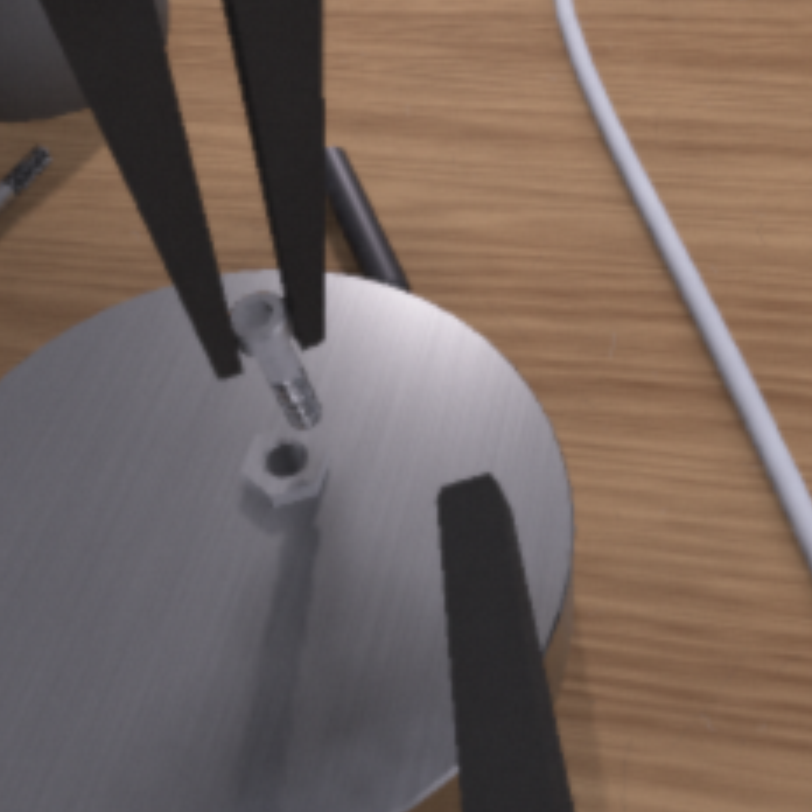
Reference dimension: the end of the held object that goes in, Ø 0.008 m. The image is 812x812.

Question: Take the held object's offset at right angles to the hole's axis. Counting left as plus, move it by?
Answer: 6 mm
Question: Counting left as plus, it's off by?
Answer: -6 mm
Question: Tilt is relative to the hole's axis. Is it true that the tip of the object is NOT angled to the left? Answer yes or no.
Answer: yes
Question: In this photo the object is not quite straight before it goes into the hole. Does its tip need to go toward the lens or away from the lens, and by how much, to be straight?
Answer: Toward the lens, 7°
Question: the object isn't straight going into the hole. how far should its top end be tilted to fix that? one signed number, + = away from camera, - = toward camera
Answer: +7°
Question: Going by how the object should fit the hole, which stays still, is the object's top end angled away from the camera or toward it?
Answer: The top end is angled 7 degrees toward the camera.
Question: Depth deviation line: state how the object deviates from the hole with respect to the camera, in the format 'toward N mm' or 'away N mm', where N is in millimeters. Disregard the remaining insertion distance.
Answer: away 4 mm
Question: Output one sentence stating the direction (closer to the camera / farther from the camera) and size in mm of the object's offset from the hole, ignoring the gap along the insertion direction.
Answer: The object is 4 mm farther from the camera.
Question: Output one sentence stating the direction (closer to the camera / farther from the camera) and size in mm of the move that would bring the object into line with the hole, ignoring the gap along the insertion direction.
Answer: Move it 4 mm closer to the camera.
